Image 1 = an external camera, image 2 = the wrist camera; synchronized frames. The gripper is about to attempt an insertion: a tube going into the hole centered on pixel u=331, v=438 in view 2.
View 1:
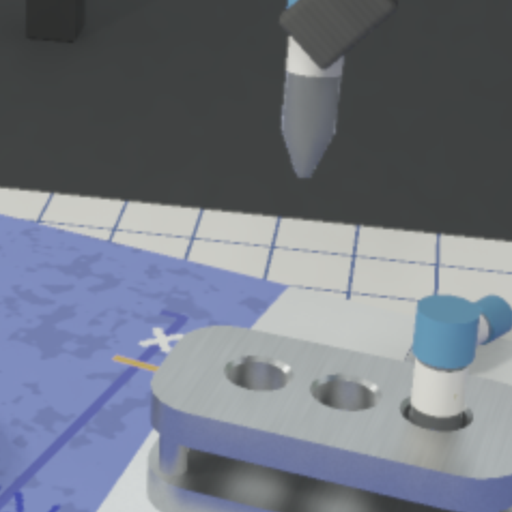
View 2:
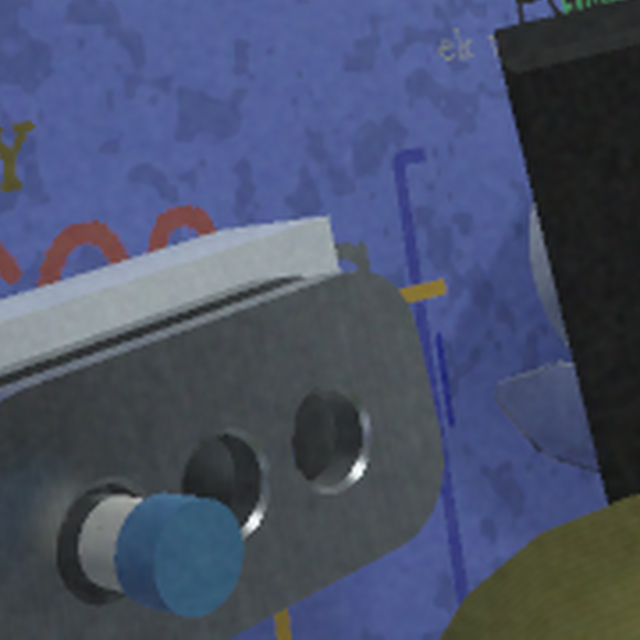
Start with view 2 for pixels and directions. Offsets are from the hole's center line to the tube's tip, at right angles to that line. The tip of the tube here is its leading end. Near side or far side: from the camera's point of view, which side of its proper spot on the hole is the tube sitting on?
Near side
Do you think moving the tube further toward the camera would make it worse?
Yes
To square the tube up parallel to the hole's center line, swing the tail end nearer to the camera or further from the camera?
Nearer
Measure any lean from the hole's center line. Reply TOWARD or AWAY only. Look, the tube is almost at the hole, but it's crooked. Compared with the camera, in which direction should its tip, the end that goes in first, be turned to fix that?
AWAY
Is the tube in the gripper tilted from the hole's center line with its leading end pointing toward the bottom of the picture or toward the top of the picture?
Up
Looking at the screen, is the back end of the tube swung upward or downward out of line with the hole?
downward
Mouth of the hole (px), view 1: (258, 373)
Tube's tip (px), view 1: (303, 176)
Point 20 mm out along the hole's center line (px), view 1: (265, 271)
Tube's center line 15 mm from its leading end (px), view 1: (312, 84)
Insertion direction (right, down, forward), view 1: [0.00, 0.92, 0.39]
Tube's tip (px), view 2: (500, 392)
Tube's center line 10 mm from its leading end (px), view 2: (575, 414)
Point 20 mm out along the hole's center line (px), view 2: (432, 444)
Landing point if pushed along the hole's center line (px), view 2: (271, 388)
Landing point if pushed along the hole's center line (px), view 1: (285, 404)
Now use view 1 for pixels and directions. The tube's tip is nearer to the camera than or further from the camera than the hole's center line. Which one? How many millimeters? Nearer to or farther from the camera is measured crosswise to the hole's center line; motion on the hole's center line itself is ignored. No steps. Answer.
Nearer, 9.5 mm
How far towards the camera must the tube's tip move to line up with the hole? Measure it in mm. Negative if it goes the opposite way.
-9.5
